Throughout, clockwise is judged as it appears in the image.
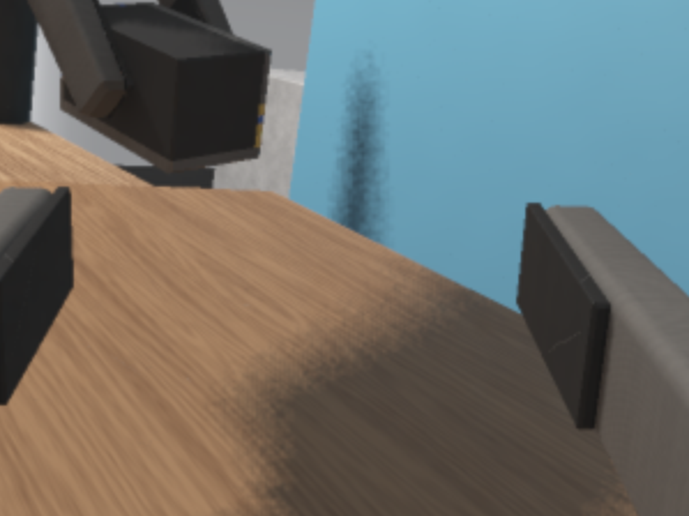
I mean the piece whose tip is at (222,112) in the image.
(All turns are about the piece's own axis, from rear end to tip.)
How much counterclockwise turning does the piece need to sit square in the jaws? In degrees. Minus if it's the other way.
-5
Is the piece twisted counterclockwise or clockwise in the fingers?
Counterclockwise
